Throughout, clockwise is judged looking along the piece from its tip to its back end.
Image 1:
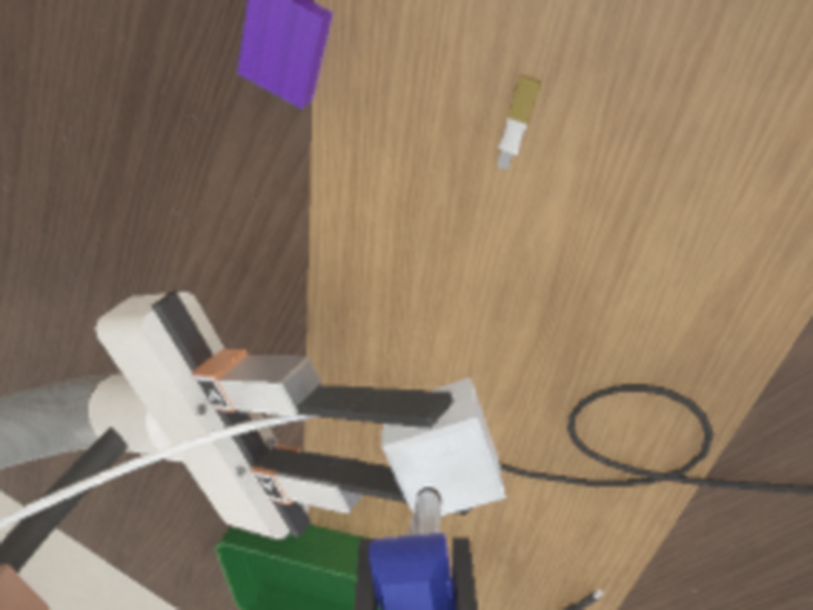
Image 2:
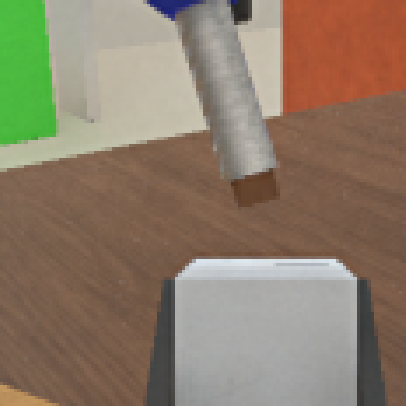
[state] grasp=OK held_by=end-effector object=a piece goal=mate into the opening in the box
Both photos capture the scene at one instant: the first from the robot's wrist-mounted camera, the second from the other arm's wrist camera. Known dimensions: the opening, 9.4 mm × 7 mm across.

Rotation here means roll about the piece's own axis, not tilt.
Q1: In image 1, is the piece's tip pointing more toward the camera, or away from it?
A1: away
